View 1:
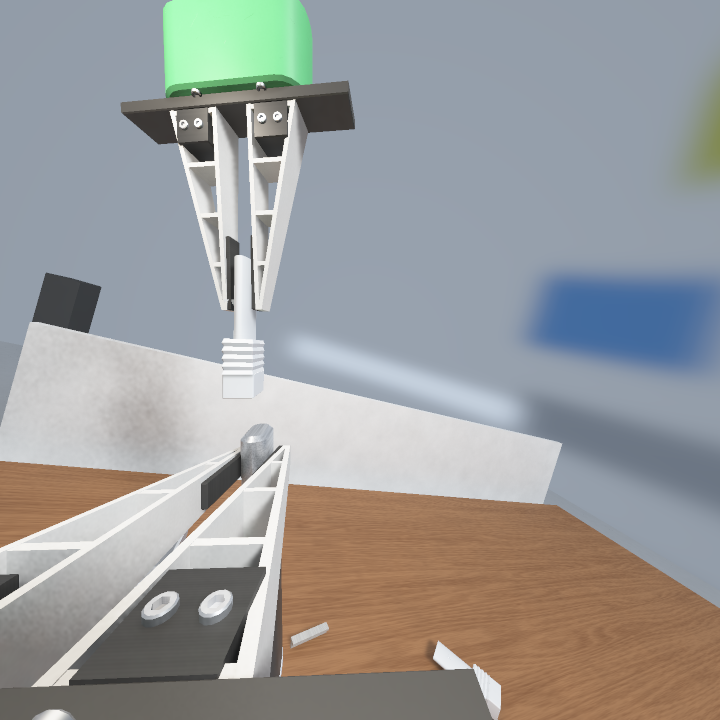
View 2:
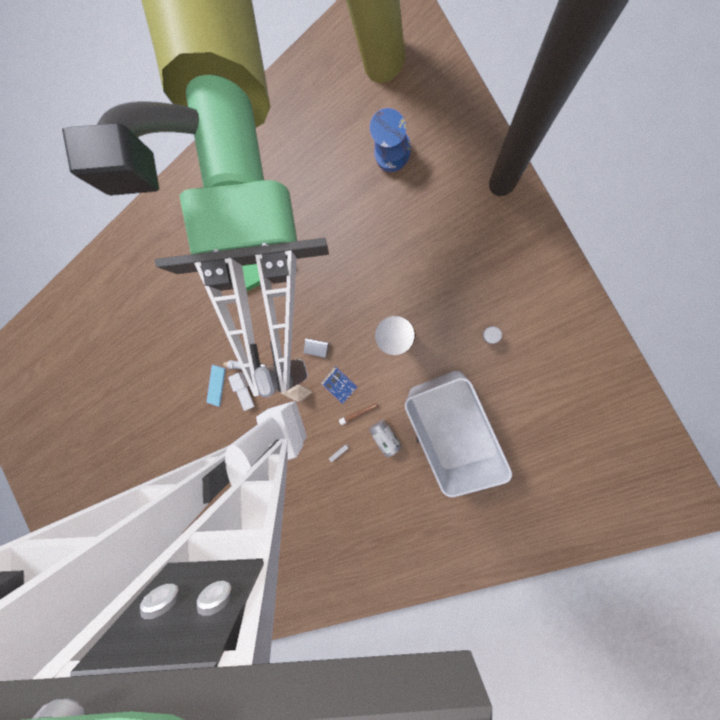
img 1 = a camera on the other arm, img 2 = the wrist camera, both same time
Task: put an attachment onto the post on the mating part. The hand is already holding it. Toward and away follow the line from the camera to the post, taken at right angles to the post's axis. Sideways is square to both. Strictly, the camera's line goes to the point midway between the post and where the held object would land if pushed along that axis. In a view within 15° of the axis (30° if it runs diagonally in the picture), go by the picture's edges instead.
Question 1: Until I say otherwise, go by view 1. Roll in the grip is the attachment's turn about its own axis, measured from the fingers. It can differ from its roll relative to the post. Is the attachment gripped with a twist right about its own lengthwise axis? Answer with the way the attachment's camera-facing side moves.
yes

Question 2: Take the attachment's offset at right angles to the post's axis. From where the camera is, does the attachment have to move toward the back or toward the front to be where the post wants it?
front

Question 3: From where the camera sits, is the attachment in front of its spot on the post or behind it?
behind

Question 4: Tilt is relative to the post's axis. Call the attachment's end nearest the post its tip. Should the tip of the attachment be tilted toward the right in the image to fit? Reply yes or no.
yes

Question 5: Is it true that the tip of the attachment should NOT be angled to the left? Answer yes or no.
yes

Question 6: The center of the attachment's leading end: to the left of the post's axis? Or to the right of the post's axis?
left

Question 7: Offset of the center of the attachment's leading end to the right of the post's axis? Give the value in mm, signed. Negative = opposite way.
-5.8
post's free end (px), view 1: (257, 429)
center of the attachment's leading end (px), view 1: (244, 393)
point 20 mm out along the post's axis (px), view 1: (257, 386)
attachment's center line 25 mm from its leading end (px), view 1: (245, 350)
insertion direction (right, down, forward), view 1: [0.00, 1.00, 0.05]
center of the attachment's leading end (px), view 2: (290, 422)
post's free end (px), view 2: (262, 382)
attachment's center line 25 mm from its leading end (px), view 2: (279, 434)
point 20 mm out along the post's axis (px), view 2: (251, 386)
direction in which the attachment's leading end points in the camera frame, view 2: [-0.02, -0.04, 1.00]
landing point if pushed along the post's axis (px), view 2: (294, 418)
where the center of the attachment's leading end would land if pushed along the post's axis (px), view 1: (245, 413)

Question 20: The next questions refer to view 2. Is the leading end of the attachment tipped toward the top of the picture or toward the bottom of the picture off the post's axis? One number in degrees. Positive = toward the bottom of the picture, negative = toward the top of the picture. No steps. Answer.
-1.0
